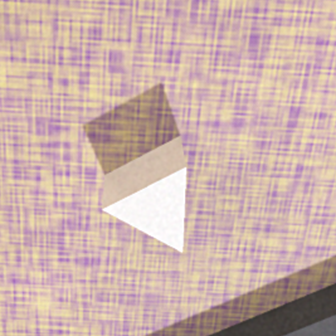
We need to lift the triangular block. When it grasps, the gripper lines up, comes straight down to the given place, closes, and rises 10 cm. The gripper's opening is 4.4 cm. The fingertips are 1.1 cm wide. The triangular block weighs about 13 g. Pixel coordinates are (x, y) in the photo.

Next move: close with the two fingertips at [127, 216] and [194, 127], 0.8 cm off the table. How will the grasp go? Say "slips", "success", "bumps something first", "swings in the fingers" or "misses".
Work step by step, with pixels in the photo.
Way in: clear.
The fingers overlap it by 2.1 cm from their tips.
Width at the pads: 2.8 cm
Once gripped, the pads press on it head-on.
Weight: about 13 g
Center of mass: [155, 192], 0.6 cm horizontally from the middle of where it's gripped
The pads can hold that.
Answer: success
